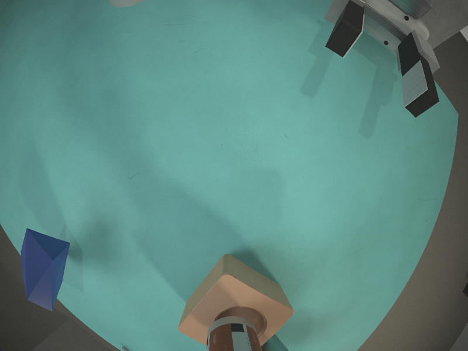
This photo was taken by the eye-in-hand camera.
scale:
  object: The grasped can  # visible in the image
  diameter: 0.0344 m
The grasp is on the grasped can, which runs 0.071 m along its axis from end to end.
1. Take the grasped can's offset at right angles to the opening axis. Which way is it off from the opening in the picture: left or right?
Left

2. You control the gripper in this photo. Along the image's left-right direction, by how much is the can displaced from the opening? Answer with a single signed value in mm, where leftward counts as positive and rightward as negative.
+6.7 mm
